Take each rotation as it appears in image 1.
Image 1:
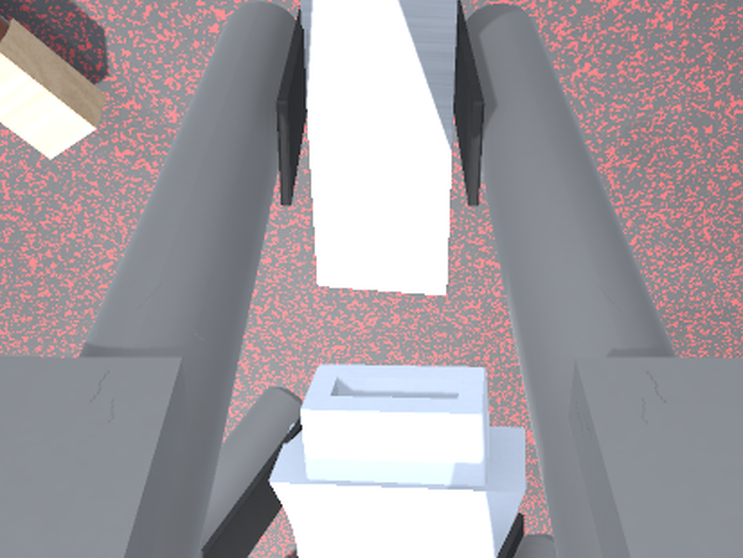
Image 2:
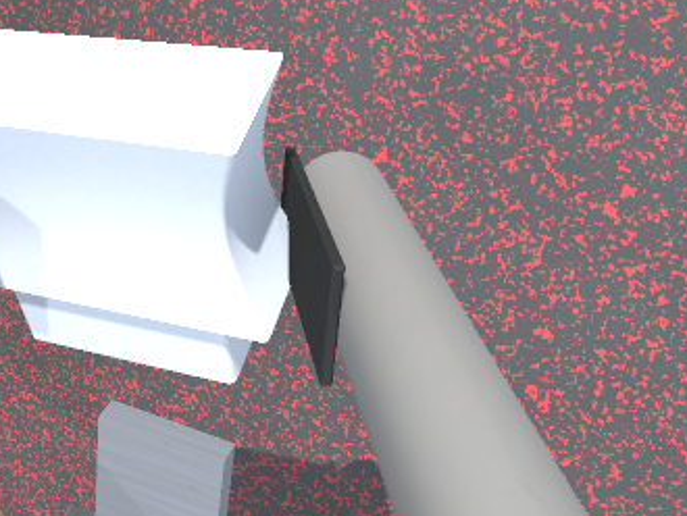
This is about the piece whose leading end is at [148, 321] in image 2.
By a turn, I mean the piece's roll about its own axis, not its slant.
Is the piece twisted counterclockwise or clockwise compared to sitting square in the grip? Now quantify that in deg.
23° counterclockwise
